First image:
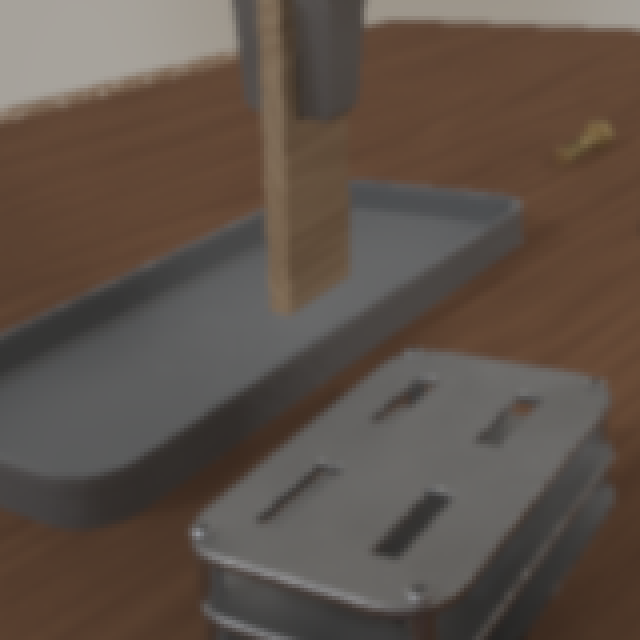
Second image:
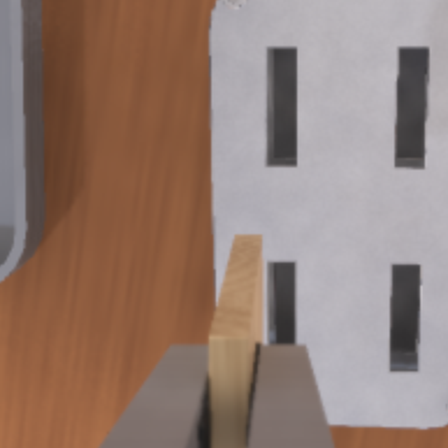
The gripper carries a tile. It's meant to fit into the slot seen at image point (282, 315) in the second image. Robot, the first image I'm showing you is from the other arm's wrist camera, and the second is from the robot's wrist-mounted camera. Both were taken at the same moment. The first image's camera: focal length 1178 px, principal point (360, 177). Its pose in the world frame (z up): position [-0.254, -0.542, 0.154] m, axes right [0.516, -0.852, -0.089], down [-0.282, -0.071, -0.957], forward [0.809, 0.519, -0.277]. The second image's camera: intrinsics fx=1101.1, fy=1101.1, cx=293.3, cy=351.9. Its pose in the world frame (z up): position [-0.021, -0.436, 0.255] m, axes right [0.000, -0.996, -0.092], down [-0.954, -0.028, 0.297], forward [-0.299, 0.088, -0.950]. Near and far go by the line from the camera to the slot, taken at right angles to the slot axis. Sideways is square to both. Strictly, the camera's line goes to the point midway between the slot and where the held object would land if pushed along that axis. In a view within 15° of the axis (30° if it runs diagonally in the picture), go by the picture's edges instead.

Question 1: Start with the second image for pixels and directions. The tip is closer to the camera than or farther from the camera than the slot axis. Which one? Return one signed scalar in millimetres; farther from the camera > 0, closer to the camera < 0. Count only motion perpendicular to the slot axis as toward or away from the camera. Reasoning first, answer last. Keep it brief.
The second image: tip at (249, 296), slot at (282, 315)
The first image: tip at (311, 293), slot at (300, 493)
Let g be the gap along the axis, d the offset away from the second image's camera, and s the offset to the right in the second image
s ≈ -7.4 mm
In the second image it looks -1.2 mm out along the axis: 0.28 g + 0.96 d + 0.05 s = -1.2
In the first image it looks 38.8 mm out along the axis: 0.86 g - 0.25 d - 0.45 s = 38.8
Solving: g = 37.8 mm, d = -11.9 mm
=> -11.9
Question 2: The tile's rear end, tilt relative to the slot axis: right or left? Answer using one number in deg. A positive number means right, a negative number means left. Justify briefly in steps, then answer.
Tip at (249, 296)
50 mm back along its center line: (235, 389)
If it were straight, that would be at (201, 387)
The difference has a component of 31.5 px right
At about 7.38 px/mm, that's 31.5 / 7.38 = 4.3 mm
Its rear end leans asin(4.3 / 50) = 5° that way, so its tip points left
=> 5
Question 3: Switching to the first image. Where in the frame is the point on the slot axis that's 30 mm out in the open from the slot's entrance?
(284, 357)
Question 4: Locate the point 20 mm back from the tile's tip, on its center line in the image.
(308, 201)
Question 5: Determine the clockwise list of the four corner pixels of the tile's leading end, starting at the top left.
(269, 311), (330, 272), (350, 276), (290, 316)
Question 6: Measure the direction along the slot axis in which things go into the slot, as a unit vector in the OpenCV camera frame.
[0.09, 0.96, 0.28]
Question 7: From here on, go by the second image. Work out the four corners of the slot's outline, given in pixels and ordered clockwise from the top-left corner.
(267, 261), (296, 262), (296, 368), (268, 367)
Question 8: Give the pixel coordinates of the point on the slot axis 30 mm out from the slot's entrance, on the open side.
(266, 358)
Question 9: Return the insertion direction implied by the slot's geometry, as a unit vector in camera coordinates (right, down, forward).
[0.09, -0.30, 0.95]
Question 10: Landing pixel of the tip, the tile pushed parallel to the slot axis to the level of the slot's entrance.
(272, 251)
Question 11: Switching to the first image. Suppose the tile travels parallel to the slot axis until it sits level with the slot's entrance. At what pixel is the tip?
(329, 458)
